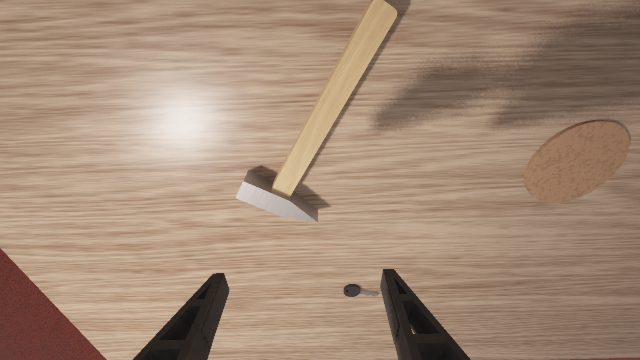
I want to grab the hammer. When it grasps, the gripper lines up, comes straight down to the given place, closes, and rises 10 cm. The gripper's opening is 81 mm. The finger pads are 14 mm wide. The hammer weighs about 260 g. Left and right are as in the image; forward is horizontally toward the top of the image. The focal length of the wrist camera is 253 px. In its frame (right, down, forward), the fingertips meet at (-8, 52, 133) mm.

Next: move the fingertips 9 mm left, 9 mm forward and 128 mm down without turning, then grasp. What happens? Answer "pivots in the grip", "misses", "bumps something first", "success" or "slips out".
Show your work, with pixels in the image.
Open fingertips: (256, 158) and (343, 156)
Their height above the table: 4 mm
Way in: clear.
The fingers overlap it by 12 mm from their tips.
Width at the pads: 30 mm
Once gripped, the pads press on it head-on.
Weight: about 260 g
Center of mass: (279, 188), 36 mm horizontally from the middle of where it's gripped
The pads can hold that.
Answer: success

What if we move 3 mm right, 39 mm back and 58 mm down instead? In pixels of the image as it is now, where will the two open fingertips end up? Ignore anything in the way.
(261, 250) and (362, 248)

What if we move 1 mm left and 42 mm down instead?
(244, 228) and (366, 224)
